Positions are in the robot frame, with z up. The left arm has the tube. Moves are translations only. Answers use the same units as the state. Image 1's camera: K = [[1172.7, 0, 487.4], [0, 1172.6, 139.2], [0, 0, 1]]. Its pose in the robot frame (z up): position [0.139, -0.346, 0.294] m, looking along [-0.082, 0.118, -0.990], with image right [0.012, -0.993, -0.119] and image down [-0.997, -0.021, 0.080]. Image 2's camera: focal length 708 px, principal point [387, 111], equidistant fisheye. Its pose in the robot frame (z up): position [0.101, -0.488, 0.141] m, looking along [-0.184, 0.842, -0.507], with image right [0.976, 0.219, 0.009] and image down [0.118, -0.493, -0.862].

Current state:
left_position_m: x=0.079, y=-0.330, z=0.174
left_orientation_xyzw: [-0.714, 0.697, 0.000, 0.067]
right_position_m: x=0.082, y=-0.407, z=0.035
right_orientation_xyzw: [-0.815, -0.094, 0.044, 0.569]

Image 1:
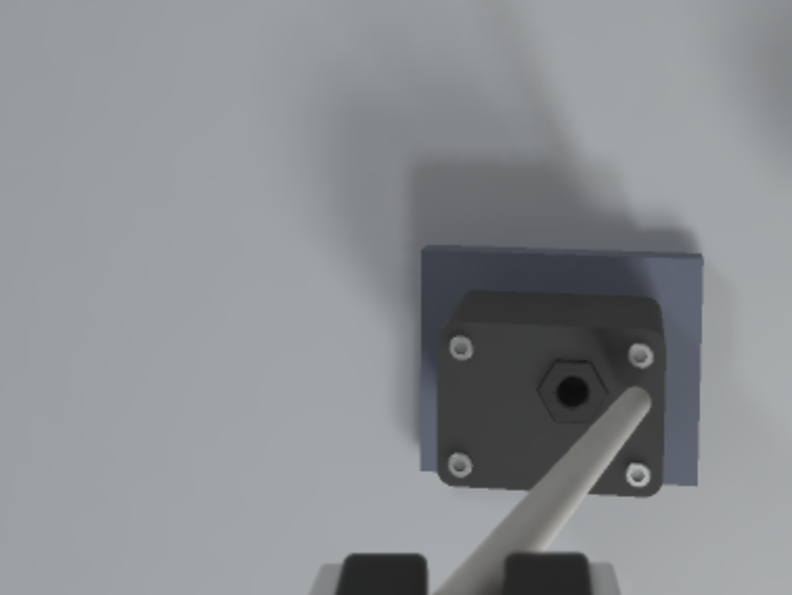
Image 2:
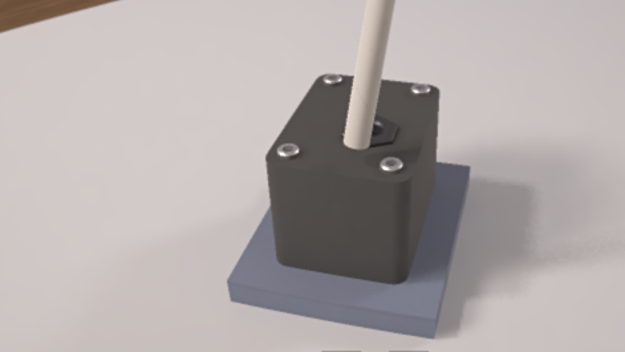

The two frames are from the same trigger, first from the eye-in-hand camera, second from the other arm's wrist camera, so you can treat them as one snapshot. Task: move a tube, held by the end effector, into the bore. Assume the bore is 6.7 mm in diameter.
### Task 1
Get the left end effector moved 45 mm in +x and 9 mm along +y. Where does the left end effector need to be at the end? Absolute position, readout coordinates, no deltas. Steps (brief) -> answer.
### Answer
Now at x=0.079, y=-0.330, z=0.174
Move by x=0.045, y=0.009, z=0.000
x: 0.079 + 0.045 = 0.124
y: -0.330 + 0.009 = -0.321
z: 0.174 + 0.000 = 0.174
Final answer: x=0.124, y=-0.321, z=0.174

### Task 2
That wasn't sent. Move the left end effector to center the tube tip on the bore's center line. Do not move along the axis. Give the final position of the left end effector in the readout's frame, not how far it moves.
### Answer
x=0.079, y=-0.316, z=0.174
